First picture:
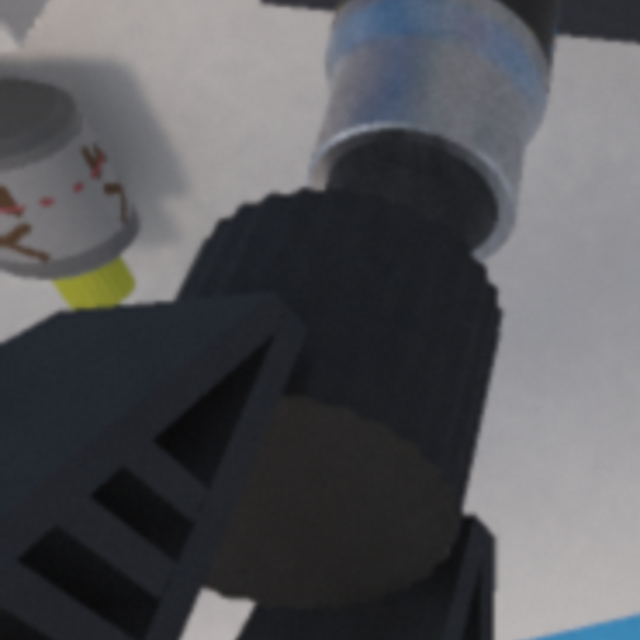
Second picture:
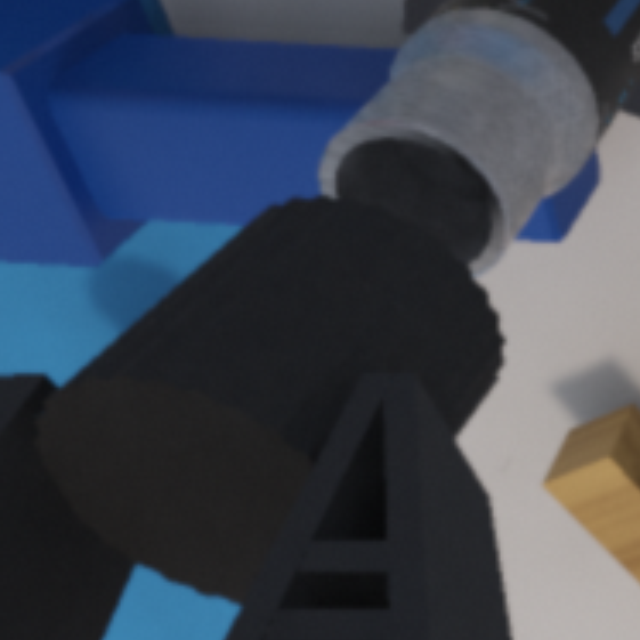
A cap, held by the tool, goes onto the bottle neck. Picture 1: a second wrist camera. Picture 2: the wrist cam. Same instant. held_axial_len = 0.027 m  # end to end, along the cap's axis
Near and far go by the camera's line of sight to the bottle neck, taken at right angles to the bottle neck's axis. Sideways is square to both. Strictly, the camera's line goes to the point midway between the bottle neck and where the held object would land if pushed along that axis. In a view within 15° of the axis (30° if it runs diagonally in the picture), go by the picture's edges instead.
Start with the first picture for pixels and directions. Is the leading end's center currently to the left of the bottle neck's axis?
Yes
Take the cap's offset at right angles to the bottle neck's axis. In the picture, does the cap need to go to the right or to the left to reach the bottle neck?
It needs to go to the right.
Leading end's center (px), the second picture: (374, 311)
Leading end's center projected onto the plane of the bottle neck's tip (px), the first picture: (376, 214)
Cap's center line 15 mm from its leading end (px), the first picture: (319, 406)
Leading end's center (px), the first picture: (355, 301)
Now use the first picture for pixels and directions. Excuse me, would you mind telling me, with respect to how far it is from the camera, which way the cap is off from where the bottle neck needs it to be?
Too far from the camera
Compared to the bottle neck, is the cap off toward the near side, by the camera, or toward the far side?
Toward the far side, 3 mm.
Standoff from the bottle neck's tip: 13 mm
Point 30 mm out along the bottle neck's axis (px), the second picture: (268, 383)
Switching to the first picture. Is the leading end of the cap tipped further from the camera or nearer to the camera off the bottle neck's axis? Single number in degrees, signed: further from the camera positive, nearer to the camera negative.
3
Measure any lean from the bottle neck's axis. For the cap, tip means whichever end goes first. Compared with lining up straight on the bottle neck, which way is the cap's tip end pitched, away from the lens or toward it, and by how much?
Away from the lens, 3°
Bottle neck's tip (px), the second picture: (414, 206)
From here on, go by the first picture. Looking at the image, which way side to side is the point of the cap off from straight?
Right
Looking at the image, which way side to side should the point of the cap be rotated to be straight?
Left
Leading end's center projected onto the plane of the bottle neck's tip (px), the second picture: (429, 240)
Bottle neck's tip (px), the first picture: (414, 203)
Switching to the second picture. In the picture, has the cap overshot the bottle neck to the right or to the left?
It has overshot to the right.
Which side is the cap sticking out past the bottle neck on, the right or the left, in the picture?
right
